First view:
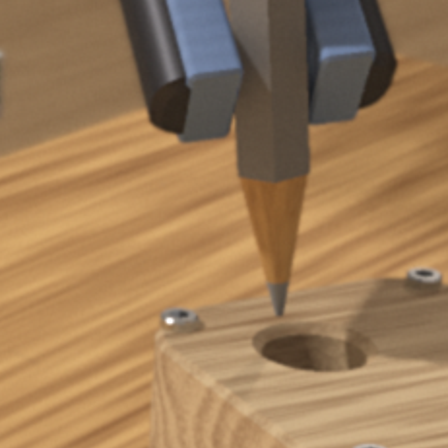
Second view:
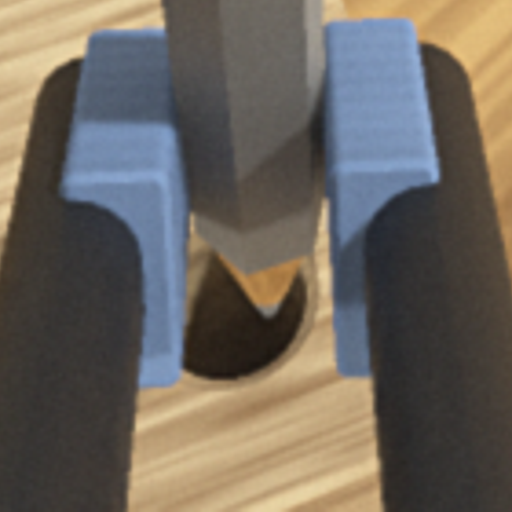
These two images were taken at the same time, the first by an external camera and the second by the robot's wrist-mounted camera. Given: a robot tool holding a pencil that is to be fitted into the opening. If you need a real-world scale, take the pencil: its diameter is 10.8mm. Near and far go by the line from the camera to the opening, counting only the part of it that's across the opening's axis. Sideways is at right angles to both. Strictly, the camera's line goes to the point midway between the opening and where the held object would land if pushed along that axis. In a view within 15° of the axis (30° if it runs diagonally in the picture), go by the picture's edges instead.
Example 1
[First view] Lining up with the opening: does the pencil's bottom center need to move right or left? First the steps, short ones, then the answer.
Bottom at (279, 314), opening at (314, 346)
Gap along the axis ≈ 3.4 mm
Pushed straight in, it lands at (277, 338)
Its miss has a component of 37.9 px left
Scale that way ≈ 7.59 px/mm
Offset = 37.9 / 7.59 = 5.0 mm
Final answer: Right
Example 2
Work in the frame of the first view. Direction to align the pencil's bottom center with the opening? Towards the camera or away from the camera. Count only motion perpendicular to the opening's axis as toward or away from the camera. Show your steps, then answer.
The first view: bottom at (279, 314), opening at (314, 346)
The second view: bottom at (268, 310), opening at (224, 294)
Let g be the gap along the axis, d the offset away from the first view's camera, and s the offset to the right in the first view
s ≈ -5.0 mm
In the first view it looks 3.7 mm out along the axis: 0.92 g + 0.39 d = 3.7
In the second view it looks -2.9 mm out along the axis: 0.37 g - 0.69 d + 0.62 s = -2.9
Solving: g = 3.4 mm, d = 1.5 mm
Final answer: Towards
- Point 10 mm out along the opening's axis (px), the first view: (320, 275)
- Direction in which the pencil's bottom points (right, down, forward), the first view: [0.06, 0.92, 0.38]
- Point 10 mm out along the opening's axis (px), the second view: (204, 252)
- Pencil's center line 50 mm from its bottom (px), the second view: (246, 29)
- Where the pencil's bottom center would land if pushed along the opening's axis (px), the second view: (274, 324)
